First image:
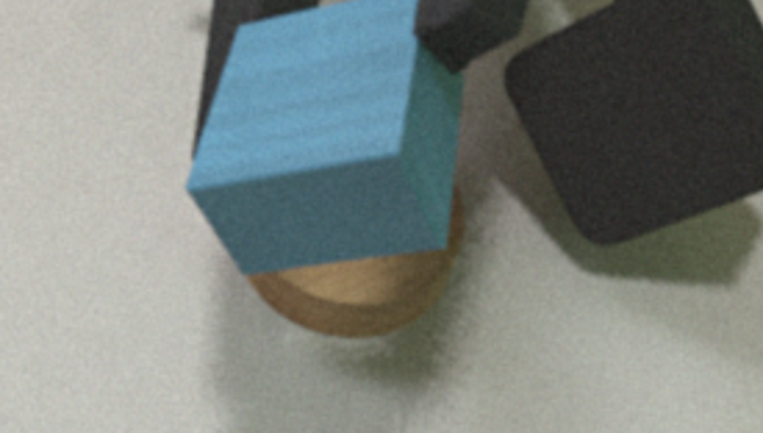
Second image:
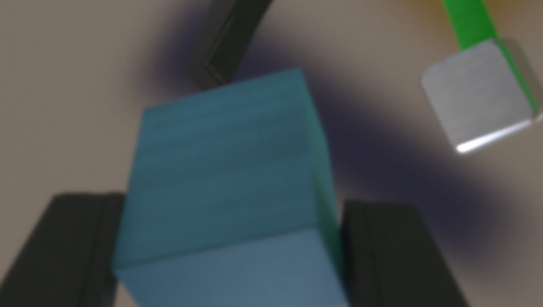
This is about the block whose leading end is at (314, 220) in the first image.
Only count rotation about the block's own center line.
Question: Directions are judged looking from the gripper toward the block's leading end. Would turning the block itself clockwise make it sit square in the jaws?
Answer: yes

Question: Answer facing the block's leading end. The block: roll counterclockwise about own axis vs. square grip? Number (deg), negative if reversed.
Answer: -20

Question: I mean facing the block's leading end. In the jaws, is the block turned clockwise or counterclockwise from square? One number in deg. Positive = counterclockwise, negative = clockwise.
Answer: -20

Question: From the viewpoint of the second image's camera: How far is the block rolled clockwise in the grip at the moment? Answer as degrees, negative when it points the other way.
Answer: -20
